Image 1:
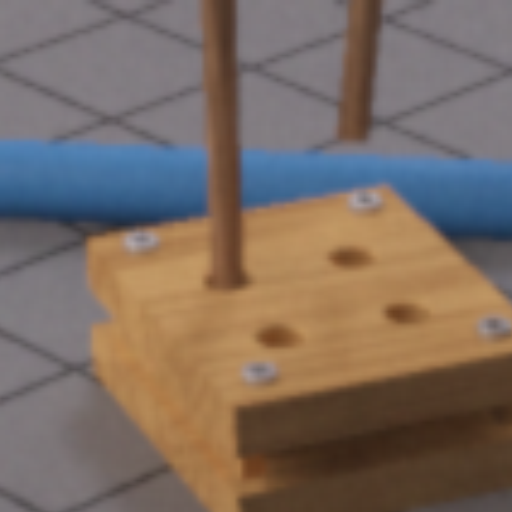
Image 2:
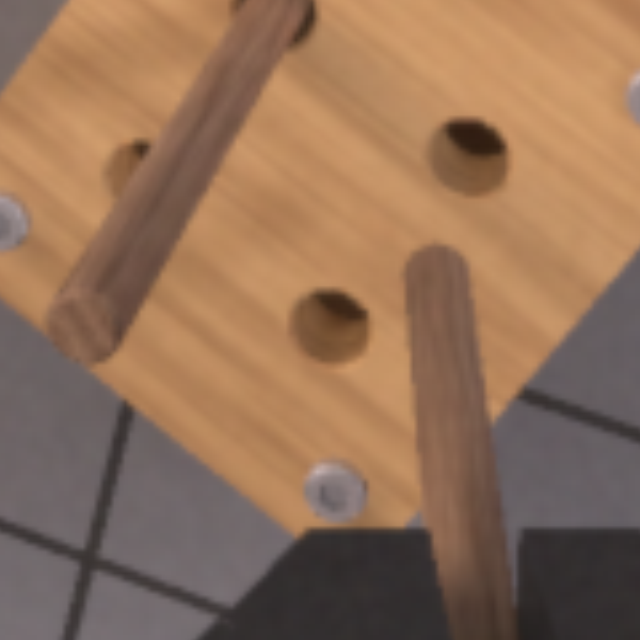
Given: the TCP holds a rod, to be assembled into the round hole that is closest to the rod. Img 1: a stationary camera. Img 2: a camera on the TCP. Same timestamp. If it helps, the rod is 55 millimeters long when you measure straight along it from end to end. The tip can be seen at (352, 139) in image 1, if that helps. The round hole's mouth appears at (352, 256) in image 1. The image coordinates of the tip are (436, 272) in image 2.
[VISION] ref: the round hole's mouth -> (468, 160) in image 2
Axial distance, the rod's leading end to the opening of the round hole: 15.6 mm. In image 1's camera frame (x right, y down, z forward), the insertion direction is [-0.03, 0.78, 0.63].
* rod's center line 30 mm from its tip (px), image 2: (470, 588)

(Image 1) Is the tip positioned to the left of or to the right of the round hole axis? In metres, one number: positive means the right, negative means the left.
0.0001

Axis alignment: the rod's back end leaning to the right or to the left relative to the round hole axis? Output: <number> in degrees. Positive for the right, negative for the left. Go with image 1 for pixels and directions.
7
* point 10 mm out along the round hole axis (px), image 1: (351, 182)
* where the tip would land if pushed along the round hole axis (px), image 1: (353, 256)
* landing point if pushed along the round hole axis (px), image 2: (470, 161)

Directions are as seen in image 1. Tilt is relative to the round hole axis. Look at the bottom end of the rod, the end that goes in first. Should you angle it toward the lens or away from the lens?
away

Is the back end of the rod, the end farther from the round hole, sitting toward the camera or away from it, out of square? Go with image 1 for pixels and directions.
Away from it

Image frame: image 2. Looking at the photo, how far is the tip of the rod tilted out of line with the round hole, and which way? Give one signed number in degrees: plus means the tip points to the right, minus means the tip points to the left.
-12°

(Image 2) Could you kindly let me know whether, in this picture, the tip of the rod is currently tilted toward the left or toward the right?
The tip is tilted toward the left.
